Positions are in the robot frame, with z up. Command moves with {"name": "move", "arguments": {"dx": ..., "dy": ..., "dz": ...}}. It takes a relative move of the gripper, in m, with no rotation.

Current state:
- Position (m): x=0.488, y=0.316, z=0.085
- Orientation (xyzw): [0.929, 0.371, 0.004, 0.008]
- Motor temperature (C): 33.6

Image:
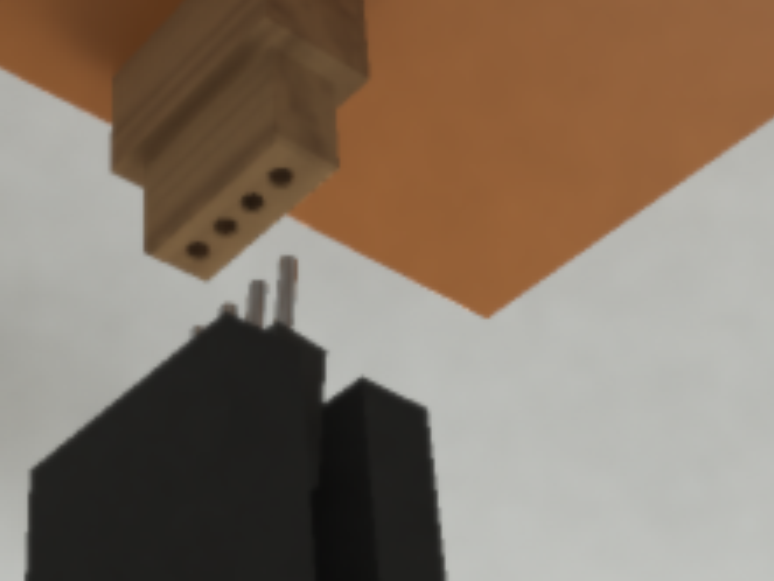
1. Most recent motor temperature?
33.6 C

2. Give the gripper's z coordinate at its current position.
0.085

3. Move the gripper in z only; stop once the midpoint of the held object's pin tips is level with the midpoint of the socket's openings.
{"name": "move", "arguments": {"dx": 0.000, "dy": 0.000, "dz": -0.008}}
